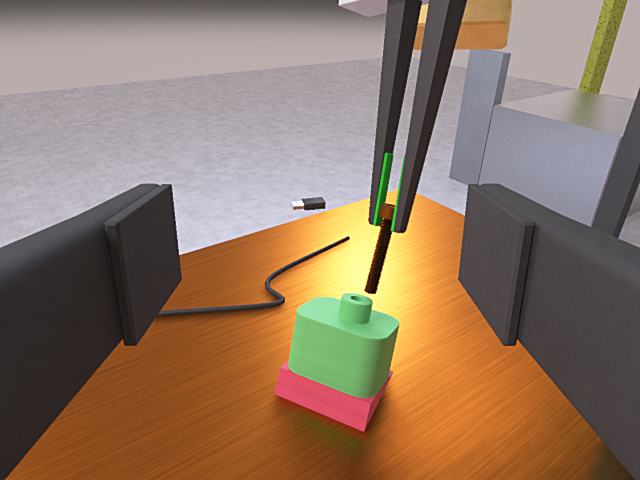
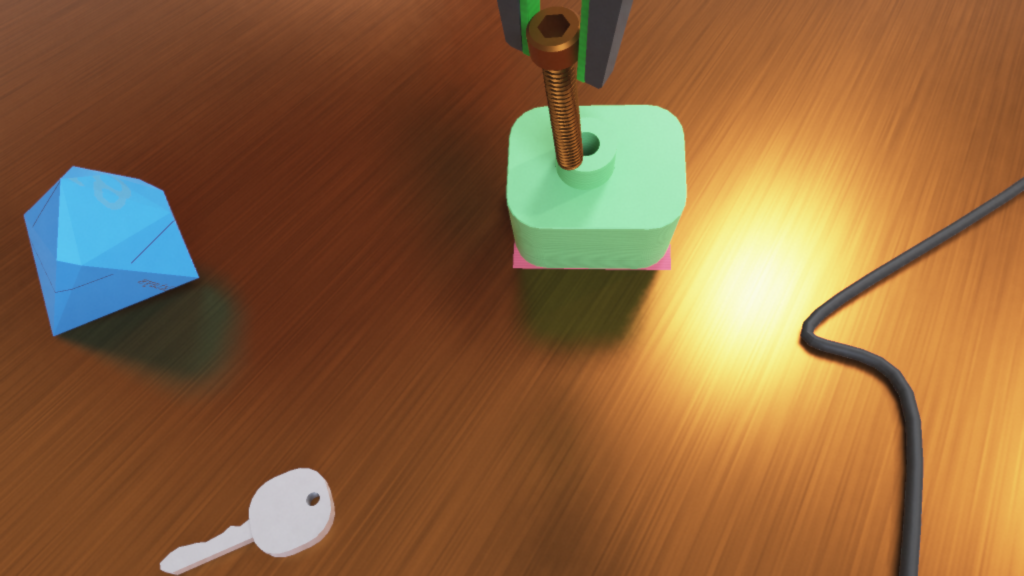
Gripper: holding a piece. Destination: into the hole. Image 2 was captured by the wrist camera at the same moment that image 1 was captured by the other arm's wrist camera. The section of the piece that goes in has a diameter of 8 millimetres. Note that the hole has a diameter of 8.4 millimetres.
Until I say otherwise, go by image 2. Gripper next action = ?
Tilt the piece's tail end 4° to the right, pivoting on its tip. Shift the piece 4.6 mm to the right and 7.4 mm away from the viewer. Then guide it straight in.
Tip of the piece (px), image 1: x=370, y=292
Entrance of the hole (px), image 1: x=357, y=298
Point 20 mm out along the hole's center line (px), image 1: x=363, y=265
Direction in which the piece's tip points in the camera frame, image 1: [-0.21, 0.94, 0.27]
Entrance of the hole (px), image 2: x=585, y=144
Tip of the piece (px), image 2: x=570, y=159
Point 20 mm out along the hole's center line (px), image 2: x=587, y=104
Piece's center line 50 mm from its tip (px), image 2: x=555, y=36
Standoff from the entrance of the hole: 3.6 mm
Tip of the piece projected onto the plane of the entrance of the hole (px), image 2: x=570, y=165
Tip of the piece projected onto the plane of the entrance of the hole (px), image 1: x=368, y=297
